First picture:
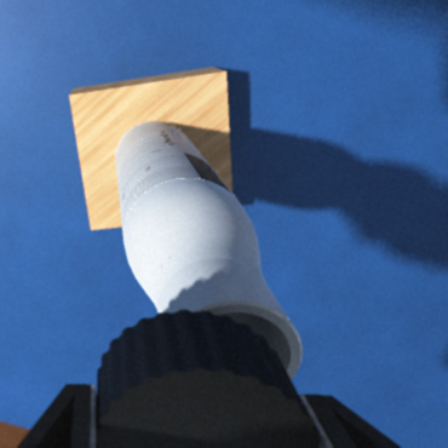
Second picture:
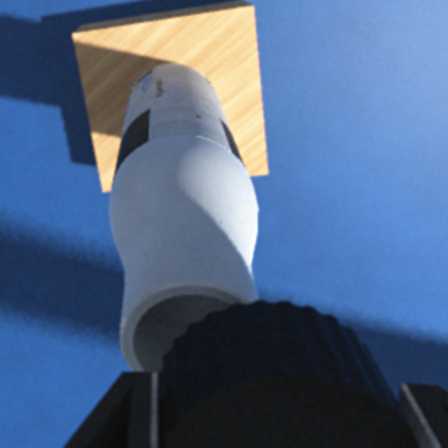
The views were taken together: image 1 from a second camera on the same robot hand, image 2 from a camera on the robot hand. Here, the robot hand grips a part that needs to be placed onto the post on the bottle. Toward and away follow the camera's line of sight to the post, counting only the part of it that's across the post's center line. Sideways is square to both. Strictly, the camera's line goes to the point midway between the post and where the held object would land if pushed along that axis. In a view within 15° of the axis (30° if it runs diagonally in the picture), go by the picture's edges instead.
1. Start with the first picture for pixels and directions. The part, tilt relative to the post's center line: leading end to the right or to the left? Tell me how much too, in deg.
1° right

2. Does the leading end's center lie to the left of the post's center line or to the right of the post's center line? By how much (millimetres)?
10.1 mm left

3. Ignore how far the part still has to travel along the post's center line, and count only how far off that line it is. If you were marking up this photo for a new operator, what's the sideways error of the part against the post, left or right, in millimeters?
Left, 10.1 mm

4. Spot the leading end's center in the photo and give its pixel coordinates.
(188, 386)

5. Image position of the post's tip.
(234, 356)

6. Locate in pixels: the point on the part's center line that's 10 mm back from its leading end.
(200, 438)

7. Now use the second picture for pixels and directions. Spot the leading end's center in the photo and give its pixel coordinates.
(265, 388)

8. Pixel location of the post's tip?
(193, 345)

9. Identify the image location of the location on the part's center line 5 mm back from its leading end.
(272, 418)

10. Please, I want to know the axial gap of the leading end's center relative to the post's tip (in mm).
7.9

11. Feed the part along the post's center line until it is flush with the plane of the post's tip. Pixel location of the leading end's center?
(255, 348)

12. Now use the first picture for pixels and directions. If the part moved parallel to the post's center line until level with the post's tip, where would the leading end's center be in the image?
(180, 353)
